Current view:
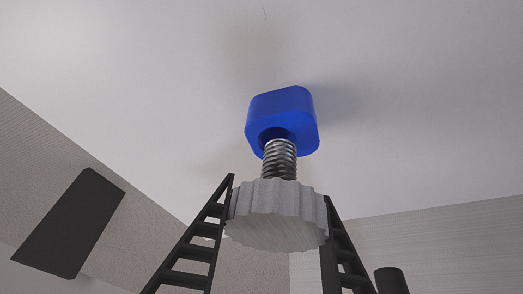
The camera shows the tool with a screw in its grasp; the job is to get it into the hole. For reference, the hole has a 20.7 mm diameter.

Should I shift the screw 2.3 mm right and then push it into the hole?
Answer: Not yet. That move goes the wrong way. Swing the screw's tail end 5 deg closer to the camera, pivoting on its leading end. Move the screw 2.3 mm left. Then push it straight in.
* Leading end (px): (280, 148)
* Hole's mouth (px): (276, 141)
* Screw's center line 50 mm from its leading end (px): (274, 230)
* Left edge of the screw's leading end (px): (265, 147)
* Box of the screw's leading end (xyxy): [265, 138, 295, 157]
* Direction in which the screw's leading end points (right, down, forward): [0.11, -0.75, 0.65]
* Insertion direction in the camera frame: [0.08, -0.69, 0.71]
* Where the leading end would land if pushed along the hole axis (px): (280, 141)
